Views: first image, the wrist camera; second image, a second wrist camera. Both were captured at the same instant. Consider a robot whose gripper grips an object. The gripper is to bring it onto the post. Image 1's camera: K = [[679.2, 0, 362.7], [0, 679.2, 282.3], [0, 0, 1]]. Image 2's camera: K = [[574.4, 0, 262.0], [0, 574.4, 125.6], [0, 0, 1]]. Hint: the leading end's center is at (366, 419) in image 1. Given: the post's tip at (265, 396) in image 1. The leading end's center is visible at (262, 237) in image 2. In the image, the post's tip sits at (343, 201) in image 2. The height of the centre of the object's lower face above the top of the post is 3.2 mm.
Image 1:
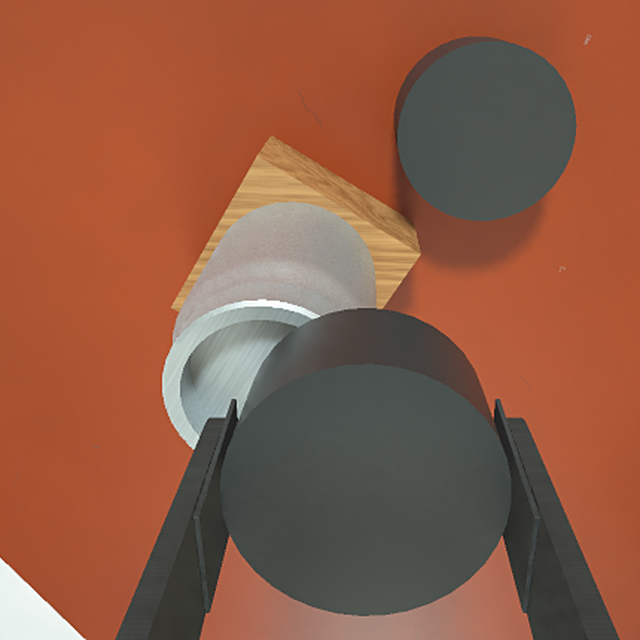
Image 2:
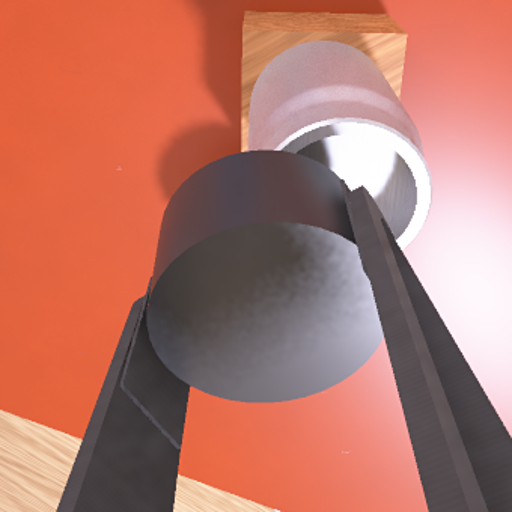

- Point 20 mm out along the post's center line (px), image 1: (250, 459)
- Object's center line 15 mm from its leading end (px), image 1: (365, 461)
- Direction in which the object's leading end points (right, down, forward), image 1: [0.01, -0.30, 0.96]
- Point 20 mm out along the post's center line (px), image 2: (357, 252)
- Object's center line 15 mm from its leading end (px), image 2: (266, 282)
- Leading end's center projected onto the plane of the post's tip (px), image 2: (262, 229)
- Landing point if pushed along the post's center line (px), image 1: (366, 410)
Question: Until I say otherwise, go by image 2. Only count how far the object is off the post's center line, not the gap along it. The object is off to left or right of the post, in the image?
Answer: Left
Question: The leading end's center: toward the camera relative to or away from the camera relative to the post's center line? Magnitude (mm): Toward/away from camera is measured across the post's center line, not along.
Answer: Away, 5 mm
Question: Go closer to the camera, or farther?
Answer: Closer.
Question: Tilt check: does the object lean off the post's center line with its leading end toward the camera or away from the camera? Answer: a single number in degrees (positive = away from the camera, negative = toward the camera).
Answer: -4.8
